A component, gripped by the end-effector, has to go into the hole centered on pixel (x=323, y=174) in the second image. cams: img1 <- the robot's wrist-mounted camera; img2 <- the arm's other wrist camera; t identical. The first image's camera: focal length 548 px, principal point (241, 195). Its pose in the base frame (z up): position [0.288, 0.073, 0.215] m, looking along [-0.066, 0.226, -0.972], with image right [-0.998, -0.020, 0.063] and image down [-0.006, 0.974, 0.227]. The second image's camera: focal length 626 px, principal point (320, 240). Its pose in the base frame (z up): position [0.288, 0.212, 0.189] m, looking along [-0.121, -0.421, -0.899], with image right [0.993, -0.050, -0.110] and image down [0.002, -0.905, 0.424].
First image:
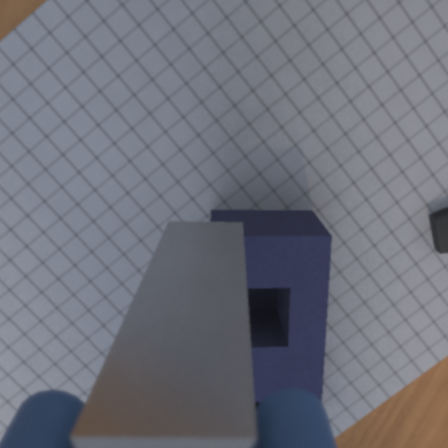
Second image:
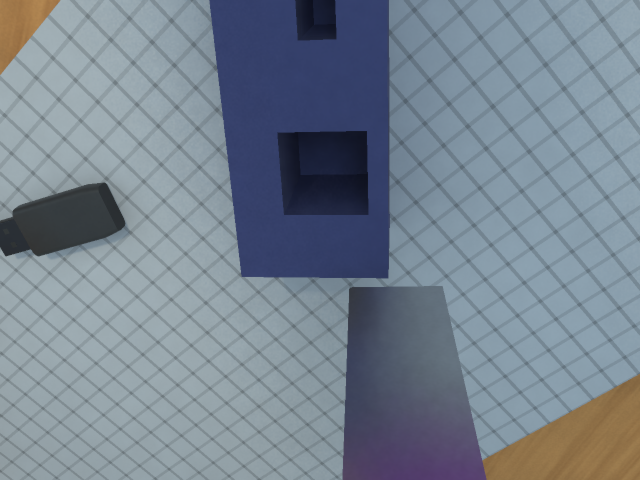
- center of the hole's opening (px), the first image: (257, 318)
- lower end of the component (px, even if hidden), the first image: (205, 255)
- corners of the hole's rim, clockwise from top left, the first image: (225, 288), (290, 287), (288, 346), (224, 347)
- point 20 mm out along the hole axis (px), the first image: (263, 345)
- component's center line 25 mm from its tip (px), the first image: (200, 286)
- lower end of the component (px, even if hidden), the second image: (395, 322)
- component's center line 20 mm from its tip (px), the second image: (399, 374)
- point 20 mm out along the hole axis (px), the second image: (314, 203)
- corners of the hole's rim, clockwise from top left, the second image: (277, 132), (366, 130), (368, 214), (283, 215)
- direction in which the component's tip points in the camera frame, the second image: [0.06, -0.44, 0.90]
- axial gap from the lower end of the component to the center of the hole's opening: 21.8 mm
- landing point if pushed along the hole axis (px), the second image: (395, 280)
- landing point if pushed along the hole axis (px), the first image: (205, 234)

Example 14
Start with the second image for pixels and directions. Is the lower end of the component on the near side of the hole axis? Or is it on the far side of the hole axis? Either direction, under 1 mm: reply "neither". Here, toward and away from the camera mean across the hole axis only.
far side

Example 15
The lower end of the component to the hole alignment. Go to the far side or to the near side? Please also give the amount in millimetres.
near side, 28.3 mm

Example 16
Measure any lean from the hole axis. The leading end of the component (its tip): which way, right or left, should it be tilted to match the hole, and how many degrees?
Right, 3°

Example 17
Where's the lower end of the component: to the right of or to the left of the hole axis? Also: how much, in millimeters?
right, 22.6 mm

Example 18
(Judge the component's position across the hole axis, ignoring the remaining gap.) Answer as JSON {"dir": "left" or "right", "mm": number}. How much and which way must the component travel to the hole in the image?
{"dir": "left", "mm": 22.6}

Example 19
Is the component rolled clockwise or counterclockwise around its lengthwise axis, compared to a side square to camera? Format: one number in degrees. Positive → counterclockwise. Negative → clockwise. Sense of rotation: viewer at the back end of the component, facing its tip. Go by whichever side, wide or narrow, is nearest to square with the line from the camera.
-4
